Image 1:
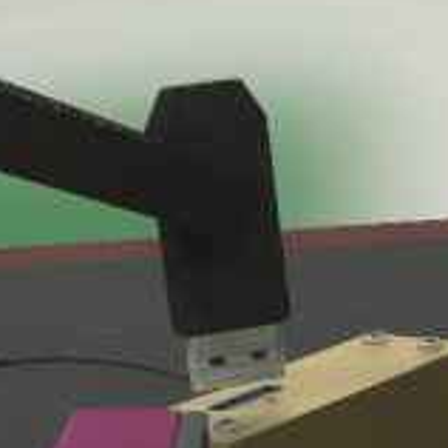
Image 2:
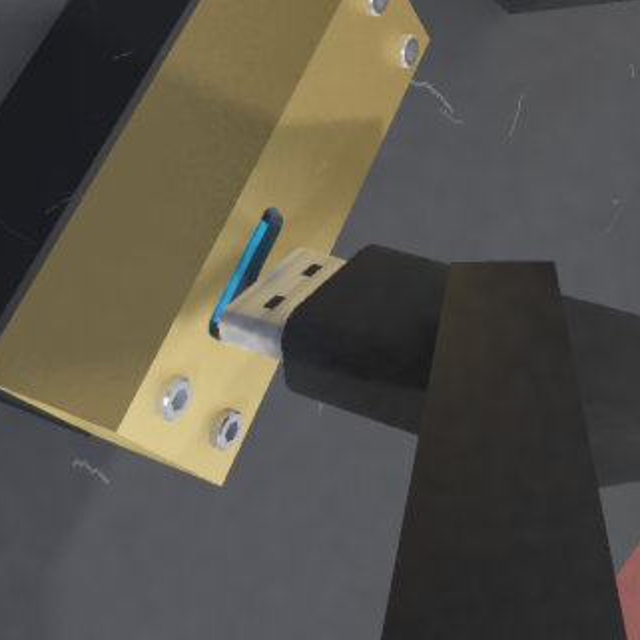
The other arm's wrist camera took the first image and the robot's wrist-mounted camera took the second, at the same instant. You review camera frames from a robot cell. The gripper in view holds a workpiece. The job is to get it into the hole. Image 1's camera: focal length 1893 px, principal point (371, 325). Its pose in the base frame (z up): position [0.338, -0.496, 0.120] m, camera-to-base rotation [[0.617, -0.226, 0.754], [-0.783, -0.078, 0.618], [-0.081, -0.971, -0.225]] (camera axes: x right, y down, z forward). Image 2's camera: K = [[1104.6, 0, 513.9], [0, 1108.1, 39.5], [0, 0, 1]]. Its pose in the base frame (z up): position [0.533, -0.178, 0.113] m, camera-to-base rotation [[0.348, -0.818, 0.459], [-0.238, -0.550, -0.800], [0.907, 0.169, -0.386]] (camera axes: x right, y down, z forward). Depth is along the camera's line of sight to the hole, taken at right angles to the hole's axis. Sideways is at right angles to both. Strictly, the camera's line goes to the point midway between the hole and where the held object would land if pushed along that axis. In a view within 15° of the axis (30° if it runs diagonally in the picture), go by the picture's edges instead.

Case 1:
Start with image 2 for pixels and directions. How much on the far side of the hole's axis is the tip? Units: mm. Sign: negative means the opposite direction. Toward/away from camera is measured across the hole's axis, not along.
-0.2
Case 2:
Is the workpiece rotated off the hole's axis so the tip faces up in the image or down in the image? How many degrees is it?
0°
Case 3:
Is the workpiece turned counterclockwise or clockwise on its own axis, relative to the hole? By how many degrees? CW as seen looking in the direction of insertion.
36° clockwise
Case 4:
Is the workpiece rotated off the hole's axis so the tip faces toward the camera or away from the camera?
Away
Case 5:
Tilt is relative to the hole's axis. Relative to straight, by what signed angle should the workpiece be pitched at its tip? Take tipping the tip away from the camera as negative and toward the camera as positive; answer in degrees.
+2°
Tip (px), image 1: (239, 382)
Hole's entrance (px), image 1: (246, 397)
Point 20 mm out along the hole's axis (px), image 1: (234, 279)
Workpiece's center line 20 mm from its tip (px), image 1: (223, 262)
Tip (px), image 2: (262, 292)
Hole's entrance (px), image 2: (247, 272)
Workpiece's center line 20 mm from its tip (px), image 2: (412, 338)
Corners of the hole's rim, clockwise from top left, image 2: (269, 201), (286, 219), (223, 345), (203, 330)
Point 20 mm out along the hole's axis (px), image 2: (396, 318)
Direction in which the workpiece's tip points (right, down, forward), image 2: [-0.90, -0.15, 0.42]
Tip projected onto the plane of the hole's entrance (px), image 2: (241, 285)
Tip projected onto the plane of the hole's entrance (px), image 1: (240, 400)
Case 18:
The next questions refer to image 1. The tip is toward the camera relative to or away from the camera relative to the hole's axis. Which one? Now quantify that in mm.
1.3 mm toward
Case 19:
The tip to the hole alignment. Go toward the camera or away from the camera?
Away
